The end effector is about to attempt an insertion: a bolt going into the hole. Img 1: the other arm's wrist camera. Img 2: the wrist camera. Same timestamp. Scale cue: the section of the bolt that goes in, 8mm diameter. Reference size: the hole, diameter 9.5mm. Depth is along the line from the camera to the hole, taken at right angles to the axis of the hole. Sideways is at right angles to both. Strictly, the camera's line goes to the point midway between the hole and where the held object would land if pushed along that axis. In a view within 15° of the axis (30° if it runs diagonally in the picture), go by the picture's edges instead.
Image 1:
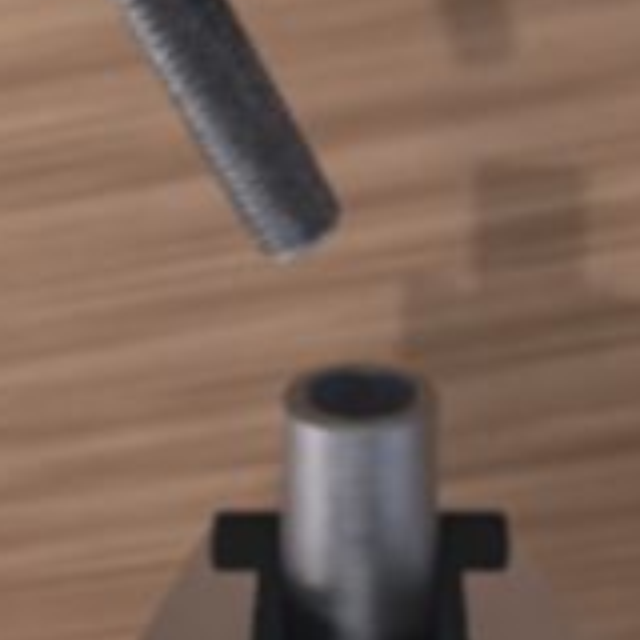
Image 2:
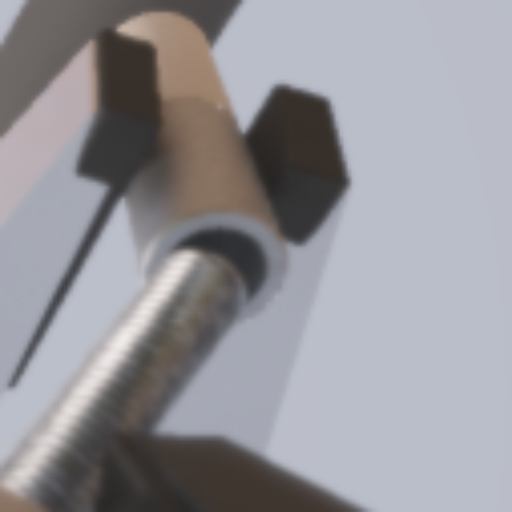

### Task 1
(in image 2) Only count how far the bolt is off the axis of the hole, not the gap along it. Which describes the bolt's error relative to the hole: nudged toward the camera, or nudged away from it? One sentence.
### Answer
It's nudged toward the camera.
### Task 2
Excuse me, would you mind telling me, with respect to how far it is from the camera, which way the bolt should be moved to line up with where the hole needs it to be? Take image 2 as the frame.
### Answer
Farther from the camera
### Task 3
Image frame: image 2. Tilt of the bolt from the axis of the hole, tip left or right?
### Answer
Right
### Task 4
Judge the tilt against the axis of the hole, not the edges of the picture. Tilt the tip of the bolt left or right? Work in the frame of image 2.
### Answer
Left
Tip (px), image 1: (300, 229)
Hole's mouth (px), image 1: (359, 393)
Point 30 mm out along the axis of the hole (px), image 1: (359, 39)
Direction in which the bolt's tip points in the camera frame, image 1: [0.40, 0.80, 0.44]
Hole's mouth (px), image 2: (214, 271)
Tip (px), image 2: (200, 287)
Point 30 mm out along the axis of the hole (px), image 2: (267, 454)
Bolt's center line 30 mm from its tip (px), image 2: (40, 497)
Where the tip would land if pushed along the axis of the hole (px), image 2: (183, 221)
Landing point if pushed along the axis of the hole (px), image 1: (301, 373)
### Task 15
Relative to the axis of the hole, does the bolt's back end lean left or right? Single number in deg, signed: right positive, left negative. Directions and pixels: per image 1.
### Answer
-24
